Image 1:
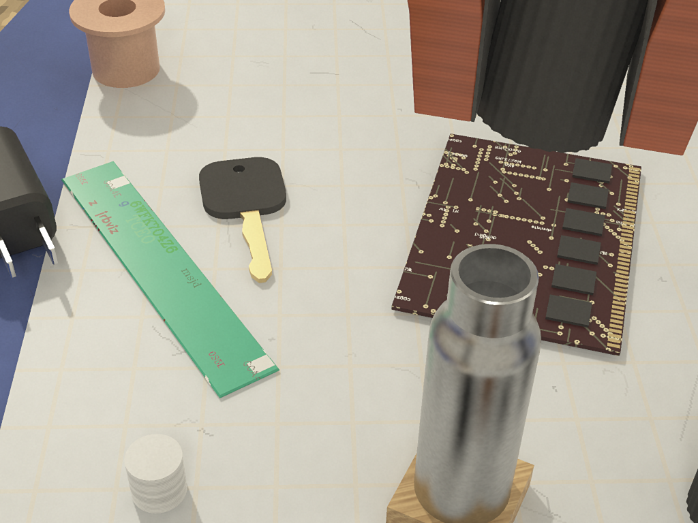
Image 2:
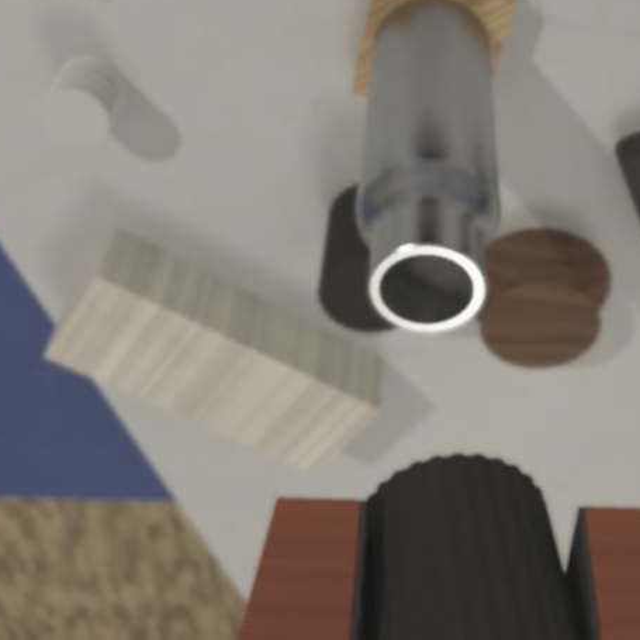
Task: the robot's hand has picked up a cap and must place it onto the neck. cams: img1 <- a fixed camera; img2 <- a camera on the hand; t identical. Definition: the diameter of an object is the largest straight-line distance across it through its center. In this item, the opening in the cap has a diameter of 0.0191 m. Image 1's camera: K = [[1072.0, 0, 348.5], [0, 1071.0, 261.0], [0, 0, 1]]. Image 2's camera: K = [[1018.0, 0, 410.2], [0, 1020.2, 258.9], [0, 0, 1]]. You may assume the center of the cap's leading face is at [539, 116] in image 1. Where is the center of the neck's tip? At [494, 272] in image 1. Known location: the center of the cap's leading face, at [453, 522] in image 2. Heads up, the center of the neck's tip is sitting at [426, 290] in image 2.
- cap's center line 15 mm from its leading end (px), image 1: [563, 38]
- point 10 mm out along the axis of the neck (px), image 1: [500, 235]
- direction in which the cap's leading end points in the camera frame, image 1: [-0.16, 0.78, 0.60]
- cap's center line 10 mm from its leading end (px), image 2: [463, 589]
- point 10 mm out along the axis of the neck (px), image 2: [426, 337]
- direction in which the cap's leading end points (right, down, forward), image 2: [-0.09, -0.55, 0.83]
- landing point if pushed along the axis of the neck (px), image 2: [451, 299]
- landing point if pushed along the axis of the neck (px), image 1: [511, 281]
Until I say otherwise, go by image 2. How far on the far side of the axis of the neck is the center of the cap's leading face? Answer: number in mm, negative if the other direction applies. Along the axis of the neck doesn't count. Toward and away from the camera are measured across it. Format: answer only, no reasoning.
1.8
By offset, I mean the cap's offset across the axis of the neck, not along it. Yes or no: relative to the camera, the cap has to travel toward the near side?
Yes
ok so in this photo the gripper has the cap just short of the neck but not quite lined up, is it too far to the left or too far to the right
too far to the right
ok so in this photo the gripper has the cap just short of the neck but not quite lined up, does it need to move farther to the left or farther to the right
farther to the left
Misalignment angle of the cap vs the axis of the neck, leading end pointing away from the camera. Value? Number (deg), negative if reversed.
7
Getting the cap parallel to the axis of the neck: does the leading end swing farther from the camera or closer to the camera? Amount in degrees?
7 deg closer
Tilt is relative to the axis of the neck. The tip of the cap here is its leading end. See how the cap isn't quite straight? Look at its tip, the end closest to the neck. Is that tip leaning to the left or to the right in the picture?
Left
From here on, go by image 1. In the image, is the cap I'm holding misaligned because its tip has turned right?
No
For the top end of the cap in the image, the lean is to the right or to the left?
right
